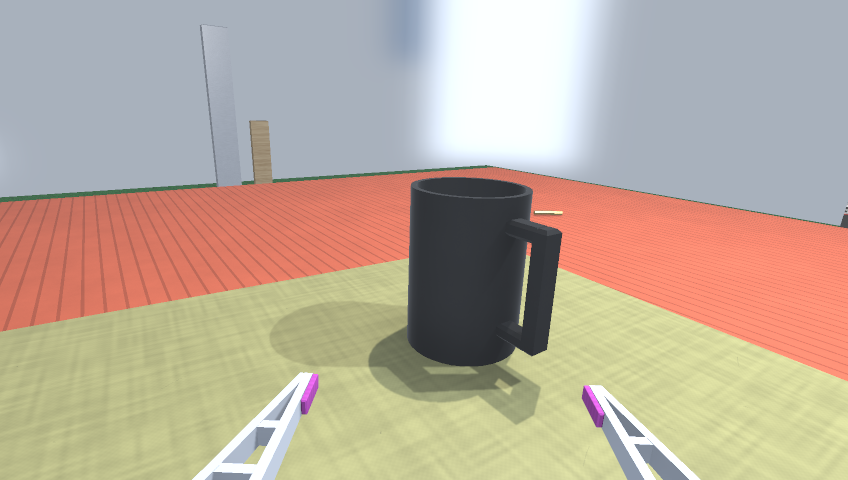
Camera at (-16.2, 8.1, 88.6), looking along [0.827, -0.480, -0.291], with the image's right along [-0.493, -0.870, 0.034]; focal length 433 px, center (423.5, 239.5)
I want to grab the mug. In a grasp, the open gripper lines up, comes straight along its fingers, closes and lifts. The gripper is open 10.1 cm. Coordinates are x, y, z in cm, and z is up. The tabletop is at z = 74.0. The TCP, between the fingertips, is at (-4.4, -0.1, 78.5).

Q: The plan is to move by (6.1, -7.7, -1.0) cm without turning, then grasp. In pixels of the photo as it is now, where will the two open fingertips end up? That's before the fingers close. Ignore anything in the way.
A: (417, 303) and (588, 310)

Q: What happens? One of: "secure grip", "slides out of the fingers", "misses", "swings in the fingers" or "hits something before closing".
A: secure grip

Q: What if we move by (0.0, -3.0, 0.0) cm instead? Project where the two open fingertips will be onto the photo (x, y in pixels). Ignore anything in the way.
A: (390, 360) and (632, 370)

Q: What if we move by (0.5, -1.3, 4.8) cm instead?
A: (344, 253) and (613, 264)

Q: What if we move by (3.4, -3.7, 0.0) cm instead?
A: (372, 321) and (578, 330)

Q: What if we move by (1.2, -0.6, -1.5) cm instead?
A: (326, 389) and (564, 400)
